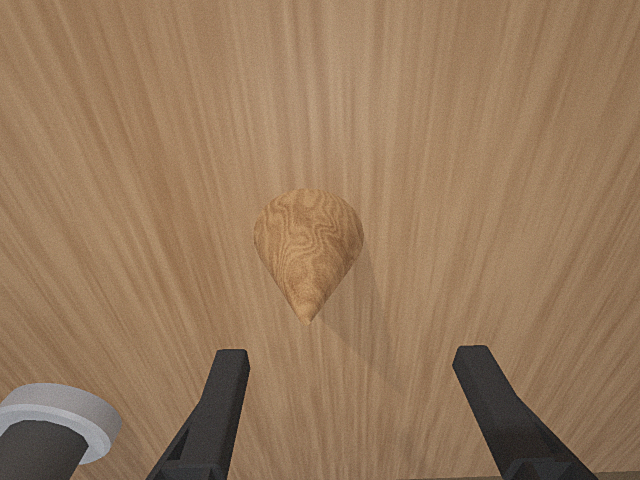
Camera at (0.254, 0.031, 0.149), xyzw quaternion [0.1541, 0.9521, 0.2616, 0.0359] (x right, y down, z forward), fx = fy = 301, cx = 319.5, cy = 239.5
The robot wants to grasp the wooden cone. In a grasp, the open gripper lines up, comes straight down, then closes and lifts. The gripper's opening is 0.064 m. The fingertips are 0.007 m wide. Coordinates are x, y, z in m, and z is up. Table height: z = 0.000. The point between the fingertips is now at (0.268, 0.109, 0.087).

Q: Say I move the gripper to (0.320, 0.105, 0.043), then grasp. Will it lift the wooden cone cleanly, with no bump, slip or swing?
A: No.

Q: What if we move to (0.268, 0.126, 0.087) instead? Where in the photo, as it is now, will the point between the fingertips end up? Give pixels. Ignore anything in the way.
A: (364, 387)

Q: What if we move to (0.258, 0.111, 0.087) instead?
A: (385, 353)

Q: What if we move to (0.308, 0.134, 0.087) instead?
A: (266, 421)

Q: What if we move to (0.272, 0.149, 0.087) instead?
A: (370, 424)

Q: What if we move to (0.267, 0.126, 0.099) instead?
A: (376, 425)

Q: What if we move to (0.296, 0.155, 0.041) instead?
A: (315, 348)

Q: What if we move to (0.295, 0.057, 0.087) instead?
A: (186, 245)
